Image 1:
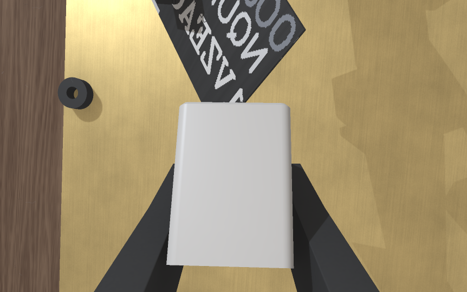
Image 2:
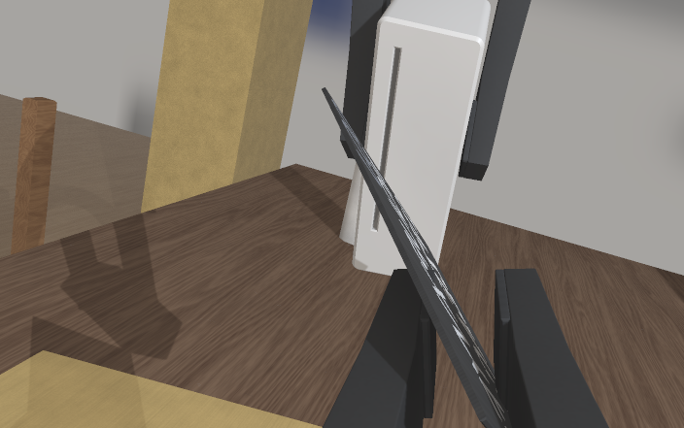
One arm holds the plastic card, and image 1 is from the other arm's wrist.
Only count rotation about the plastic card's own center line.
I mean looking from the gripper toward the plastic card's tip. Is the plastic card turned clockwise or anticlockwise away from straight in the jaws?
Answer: Anticlockwise

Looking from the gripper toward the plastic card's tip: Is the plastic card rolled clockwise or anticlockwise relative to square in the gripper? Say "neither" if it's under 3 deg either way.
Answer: Anticlockwise

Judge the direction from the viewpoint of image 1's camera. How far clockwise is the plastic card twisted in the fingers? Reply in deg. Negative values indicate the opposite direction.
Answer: +22

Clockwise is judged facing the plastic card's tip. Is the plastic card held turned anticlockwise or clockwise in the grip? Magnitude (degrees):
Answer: 22 deg clockwise
